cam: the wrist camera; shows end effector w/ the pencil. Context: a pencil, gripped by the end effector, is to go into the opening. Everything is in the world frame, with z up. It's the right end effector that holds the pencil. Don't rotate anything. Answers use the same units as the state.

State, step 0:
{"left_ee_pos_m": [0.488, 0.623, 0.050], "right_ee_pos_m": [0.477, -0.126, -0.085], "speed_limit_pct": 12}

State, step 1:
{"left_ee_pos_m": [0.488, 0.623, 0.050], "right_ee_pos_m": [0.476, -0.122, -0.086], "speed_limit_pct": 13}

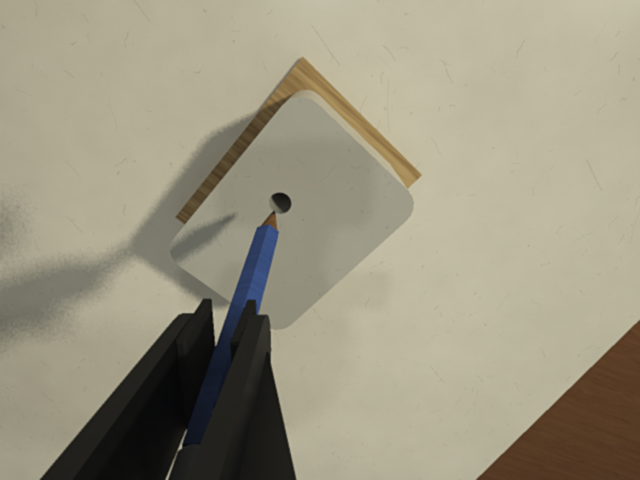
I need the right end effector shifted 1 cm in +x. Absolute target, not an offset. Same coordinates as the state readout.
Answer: [0.486, -0.122, -0.086]
